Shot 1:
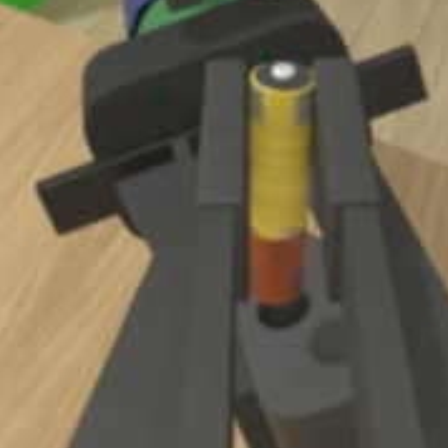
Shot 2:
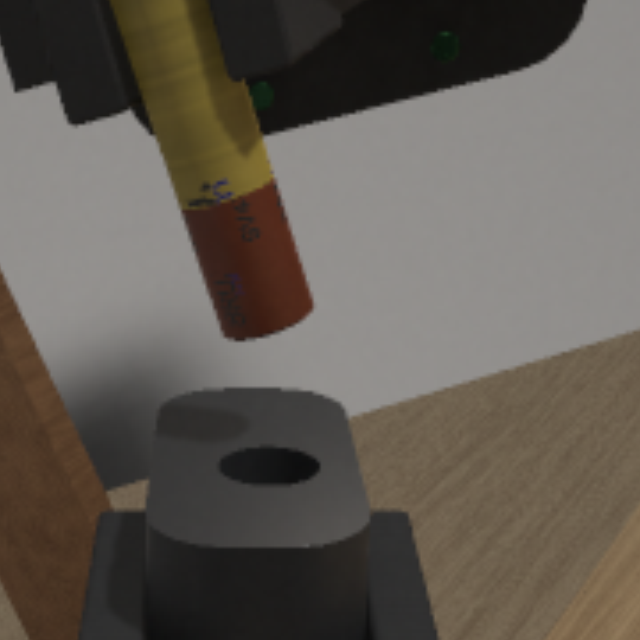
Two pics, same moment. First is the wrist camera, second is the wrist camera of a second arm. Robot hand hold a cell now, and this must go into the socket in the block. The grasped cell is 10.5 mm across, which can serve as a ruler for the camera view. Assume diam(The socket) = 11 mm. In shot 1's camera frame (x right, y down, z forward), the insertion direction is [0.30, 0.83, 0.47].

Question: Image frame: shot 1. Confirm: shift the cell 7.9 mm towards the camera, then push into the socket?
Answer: Not yet. That move goes the wrong way. Tilt the cell's rear end 17.9° left, pivoting on its tip. Shift the cell 7.9 mm away from the camera. Then push it straight in.
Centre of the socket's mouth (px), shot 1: (284, 307)
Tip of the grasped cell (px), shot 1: (274, 286)
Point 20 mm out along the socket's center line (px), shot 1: (255, 233)
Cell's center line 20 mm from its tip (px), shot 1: (278, 196)
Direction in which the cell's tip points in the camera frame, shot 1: [-0.01, 0.89, 0.46]
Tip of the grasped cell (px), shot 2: (269, 323)
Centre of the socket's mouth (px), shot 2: (269, 465)
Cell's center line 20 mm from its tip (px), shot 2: (212, 146)
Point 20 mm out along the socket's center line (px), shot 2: (271, 284)
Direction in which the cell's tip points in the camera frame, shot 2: [0.32, 0.88, 0.34]
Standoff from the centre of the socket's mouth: 13.6 mm
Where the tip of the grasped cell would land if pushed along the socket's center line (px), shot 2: (267, 439)
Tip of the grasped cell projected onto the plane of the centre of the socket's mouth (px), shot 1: (293, 336)
